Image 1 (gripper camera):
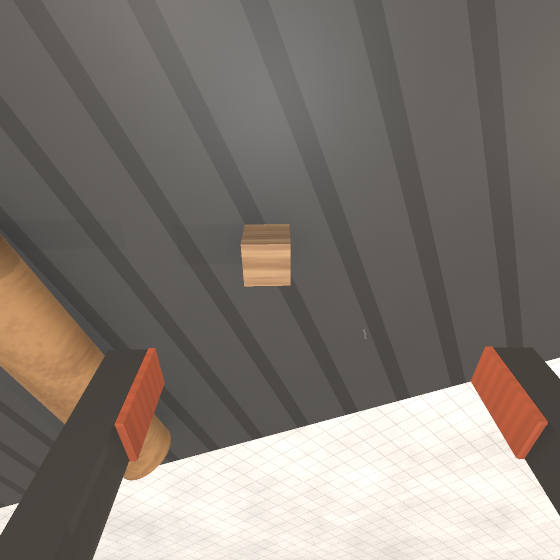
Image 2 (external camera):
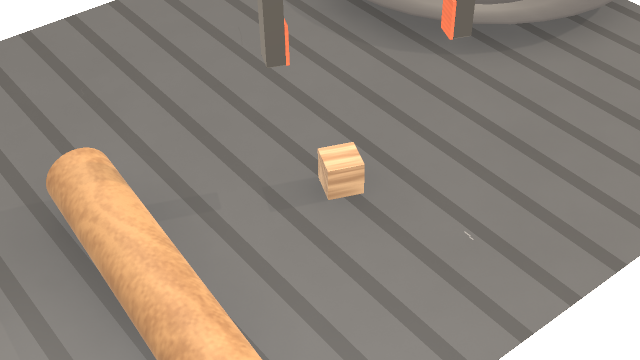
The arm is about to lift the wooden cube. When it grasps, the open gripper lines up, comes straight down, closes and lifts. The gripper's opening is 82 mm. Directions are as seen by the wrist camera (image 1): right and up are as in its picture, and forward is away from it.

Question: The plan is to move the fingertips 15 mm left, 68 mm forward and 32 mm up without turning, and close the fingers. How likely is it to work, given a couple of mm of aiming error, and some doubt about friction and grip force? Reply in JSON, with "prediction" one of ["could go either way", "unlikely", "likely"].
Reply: {"prediction": "likely"}
